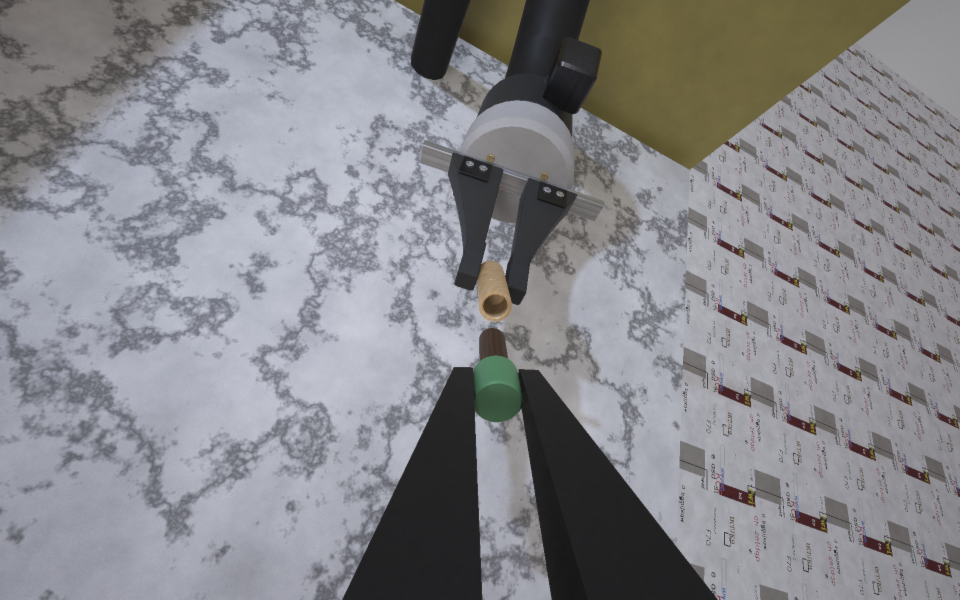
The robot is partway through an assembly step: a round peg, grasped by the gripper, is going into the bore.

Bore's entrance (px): [495, 306]
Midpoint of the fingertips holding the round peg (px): [495, 373]
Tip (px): [492, 339]

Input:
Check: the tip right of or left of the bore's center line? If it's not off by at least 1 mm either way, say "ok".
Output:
Left

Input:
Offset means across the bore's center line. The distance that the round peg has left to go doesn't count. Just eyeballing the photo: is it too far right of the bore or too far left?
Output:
It's too far left.
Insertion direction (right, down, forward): [-0.02, -0.38, 0.93]
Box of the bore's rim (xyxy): [483, 295, 507, 317]
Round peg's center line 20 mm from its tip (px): [494, 372]
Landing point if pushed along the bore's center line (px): [488, 307]
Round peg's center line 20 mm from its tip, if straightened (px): [495, 372]
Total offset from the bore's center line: 2.8 mm
